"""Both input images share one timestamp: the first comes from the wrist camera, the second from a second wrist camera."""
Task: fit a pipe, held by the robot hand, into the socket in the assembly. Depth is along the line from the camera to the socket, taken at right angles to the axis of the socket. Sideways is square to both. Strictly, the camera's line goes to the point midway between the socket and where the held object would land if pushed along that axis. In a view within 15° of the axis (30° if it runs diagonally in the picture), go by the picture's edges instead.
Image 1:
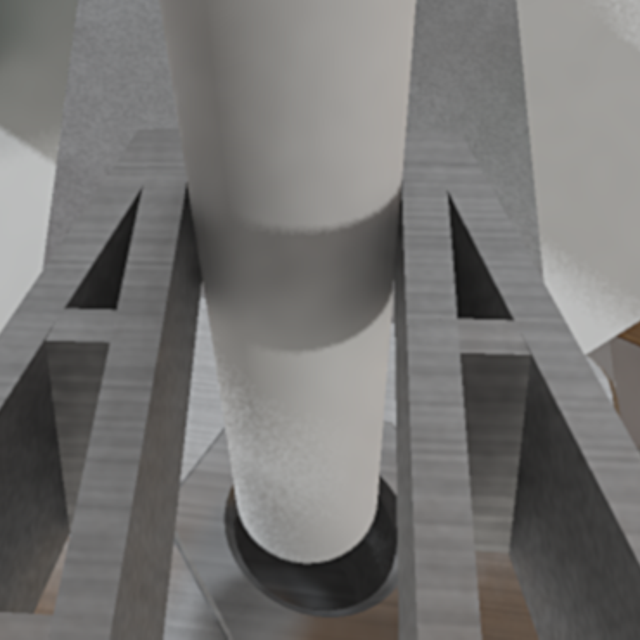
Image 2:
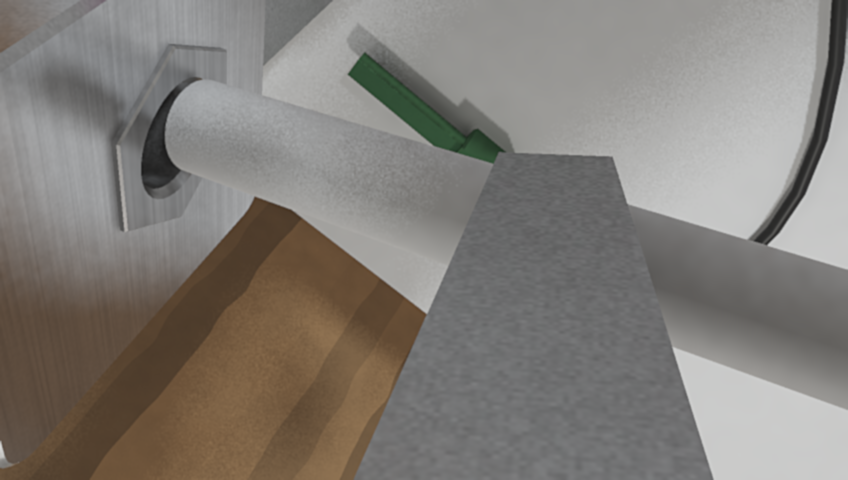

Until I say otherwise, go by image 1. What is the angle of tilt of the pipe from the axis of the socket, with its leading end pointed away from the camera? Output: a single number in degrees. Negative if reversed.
+14
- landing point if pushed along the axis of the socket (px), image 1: (302, 504)
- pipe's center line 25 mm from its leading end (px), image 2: (308, 161)
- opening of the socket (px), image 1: (317, 528)
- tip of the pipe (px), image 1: (306, 494)
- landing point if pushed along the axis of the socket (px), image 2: (188, 121)
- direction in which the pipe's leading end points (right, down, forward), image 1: [0.14, 0.47, 0.87]
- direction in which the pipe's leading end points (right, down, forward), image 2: [-0.85, -0.30, 0.44]
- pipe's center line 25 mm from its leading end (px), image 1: (303, 421)
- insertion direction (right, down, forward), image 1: [-0.10, 0.60, 0.79]
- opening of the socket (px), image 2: (178, 138)

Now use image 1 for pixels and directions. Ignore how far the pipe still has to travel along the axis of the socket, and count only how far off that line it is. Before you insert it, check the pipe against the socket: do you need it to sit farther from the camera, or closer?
Closer

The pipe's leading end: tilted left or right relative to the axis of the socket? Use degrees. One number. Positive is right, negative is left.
+8

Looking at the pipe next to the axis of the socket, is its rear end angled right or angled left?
left
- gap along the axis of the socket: 2.5 mm
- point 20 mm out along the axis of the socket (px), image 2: (276, 177)
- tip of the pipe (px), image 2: (200, 126)
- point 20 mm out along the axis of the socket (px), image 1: (355, 448)

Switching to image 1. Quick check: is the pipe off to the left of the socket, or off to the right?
It's off to the left.

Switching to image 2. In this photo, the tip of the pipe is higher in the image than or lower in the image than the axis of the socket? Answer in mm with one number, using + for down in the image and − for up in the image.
-3.5

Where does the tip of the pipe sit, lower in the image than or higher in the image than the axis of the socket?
higher

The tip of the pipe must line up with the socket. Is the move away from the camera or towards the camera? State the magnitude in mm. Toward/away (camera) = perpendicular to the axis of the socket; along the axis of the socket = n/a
0.9 mm towards

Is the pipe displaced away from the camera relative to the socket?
Yes
